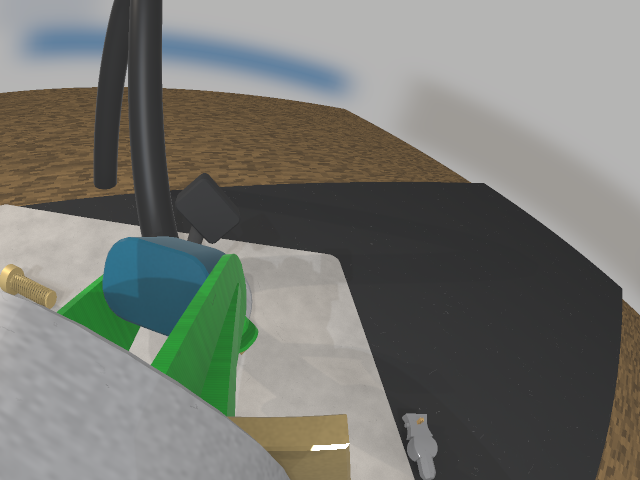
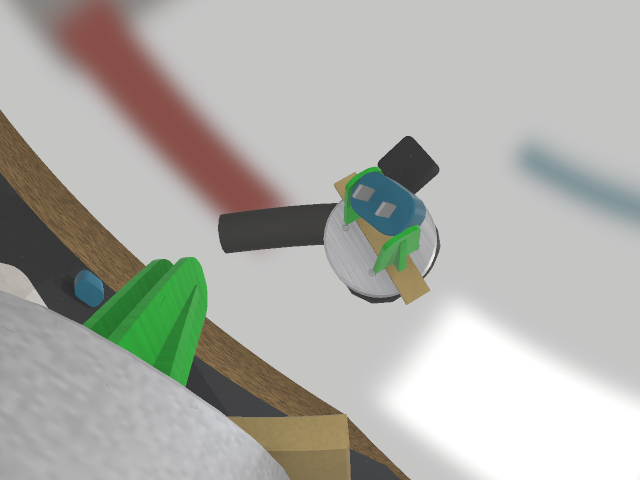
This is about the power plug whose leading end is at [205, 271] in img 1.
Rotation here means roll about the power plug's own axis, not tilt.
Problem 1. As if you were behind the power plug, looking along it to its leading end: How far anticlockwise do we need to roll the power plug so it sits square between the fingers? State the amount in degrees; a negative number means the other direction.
19
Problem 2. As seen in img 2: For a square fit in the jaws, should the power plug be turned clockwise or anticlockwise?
clockwise
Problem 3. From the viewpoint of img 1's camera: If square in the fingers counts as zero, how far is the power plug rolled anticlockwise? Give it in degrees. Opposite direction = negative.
-19
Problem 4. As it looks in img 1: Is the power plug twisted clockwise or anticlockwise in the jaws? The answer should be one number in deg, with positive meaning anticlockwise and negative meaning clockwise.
-19
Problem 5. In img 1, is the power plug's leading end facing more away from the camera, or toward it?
away
